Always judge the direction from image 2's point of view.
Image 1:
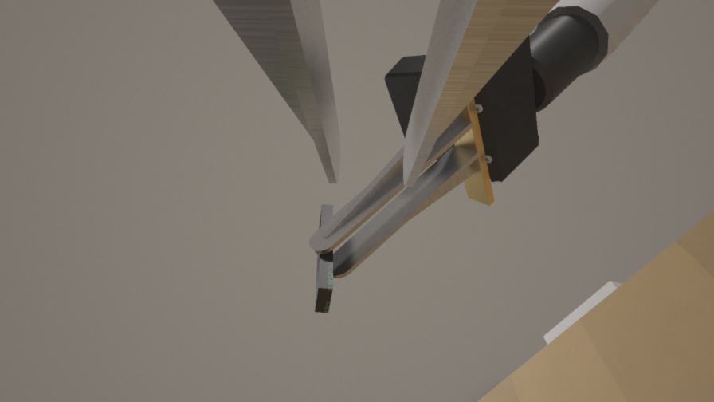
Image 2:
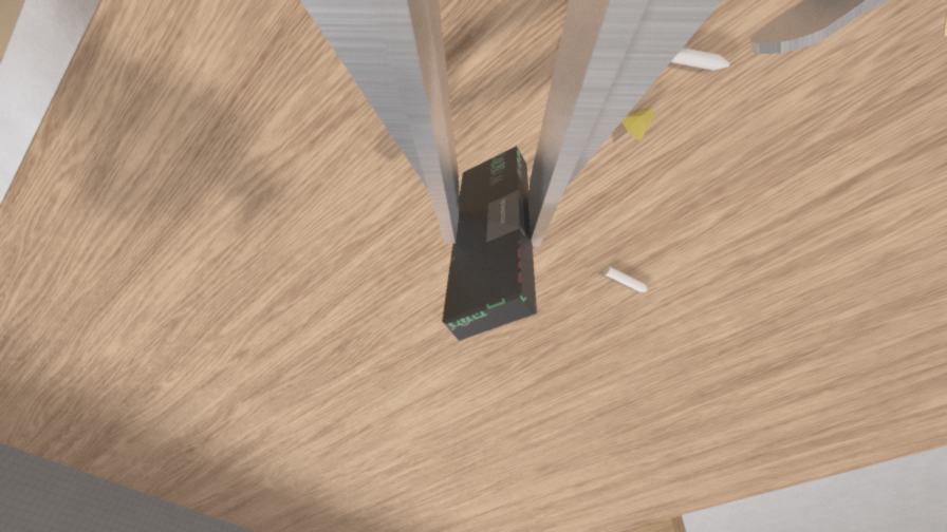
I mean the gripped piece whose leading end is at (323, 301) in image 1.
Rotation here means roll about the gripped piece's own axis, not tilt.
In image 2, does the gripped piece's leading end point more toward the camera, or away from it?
away
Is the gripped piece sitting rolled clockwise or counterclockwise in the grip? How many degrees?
counterclockwise, 31 degrees
